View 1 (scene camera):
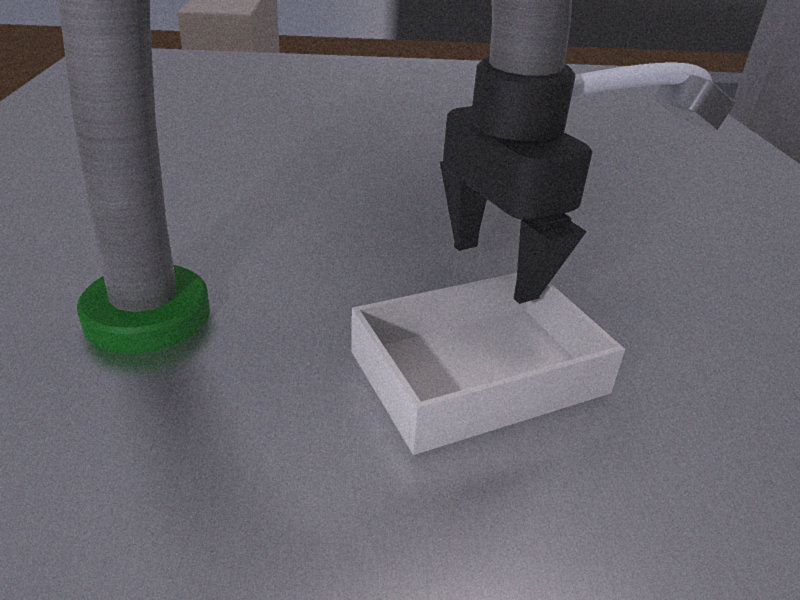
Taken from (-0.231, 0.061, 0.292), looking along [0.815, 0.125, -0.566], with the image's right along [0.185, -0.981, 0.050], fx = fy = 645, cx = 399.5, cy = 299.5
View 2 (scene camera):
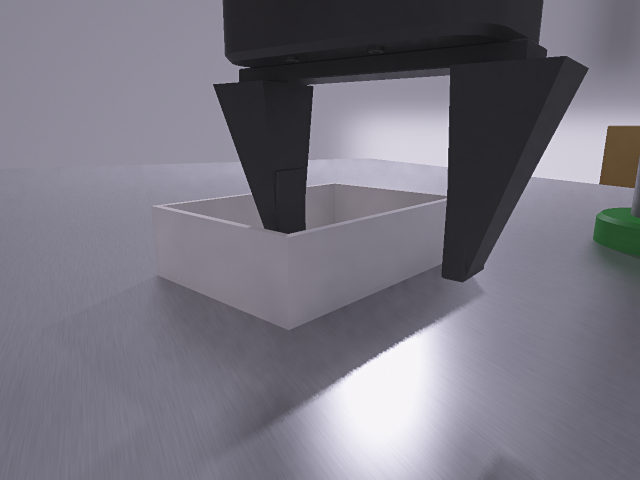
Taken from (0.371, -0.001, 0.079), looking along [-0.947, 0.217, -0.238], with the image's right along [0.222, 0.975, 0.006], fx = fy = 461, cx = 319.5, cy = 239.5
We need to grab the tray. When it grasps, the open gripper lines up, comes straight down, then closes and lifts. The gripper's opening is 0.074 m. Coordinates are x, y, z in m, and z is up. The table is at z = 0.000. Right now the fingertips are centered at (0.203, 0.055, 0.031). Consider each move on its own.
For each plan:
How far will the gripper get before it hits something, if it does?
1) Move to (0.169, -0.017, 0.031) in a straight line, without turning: About 0.015 m
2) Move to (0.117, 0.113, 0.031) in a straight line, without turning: All the way
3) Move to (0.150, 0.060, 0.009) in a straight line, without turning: All the way
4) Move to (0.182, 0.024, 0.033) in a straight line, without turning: About 0.021 m
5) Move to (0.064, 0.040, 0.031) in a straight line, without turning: About 0.063 m
